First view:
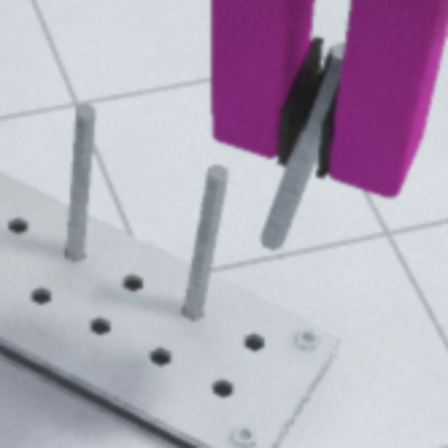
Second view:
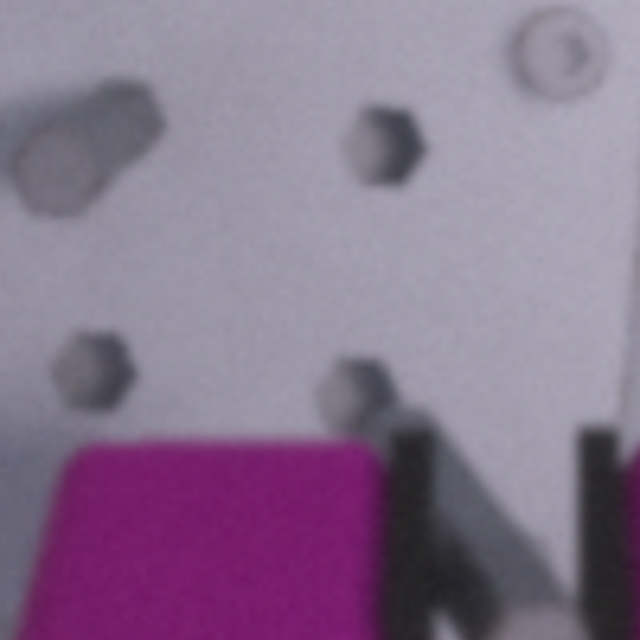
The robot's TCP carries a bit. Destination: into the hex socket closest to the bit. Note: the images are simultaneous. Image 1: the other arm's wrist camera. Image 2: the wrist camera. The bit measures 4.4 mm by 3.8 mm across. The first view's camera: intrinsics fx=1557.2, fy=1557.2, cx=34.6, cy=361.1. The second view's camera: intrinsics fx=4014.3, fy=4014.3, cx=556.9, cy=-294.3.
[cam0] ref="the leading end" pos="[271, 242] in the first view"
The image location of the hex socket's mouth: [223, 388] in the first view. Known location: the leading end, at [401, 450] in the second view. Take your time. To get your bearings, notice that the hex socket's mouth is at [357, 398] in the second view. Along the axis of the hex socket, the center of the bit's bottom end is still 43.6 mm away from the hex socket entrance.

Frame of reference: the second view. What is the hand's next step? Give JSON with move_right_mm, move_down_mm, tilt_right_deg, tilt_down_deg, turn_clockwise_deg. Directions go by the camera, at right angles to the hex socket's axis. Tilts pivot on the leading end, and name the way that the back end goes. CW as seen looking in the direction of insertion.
{"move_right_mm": -2.2, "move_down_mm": 3.0, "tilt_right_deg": -5, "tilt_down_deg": 0, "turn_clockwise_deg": 6}
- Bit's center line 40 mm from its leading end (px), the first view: [329, 88]
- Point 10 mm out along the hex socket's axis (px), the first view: [229, 359]
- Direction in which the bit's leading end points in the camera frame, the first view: [-0.10, 0.54, 0.83]
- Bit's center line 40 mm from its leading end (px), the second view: [511, 617]
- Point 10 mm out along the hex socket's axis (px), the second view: [356, 421]
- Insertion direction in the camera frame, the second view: [-0.04, 0.05, 1.00]
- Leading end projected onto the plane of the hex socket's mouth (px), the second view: [398, 341]
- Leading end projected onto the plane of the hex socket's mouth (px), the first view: [238, 381]
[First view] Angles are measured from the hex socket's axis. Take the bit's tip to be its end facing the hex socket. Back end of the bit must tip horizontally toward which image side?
Left
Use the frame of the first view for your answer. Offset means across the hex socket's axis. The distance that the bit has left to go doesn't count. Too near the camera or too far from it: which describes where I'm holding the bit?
Too far from it.
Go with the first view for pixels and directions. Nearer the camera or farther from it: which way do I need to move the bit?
Nearer the camera.
